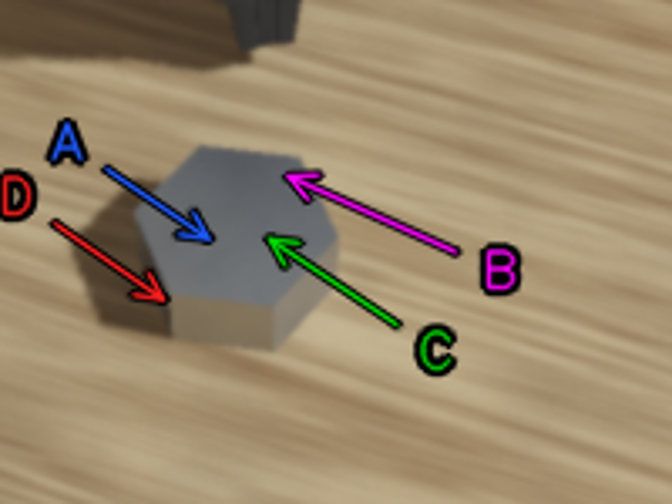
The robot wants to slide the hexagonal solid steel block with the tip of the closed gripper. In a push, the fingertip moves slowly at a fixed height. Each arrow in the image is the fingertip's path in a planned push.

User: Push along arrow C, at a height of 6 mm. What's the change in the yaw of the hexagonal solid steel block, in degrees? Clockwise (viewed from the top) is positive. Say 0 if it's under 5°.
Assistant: -39
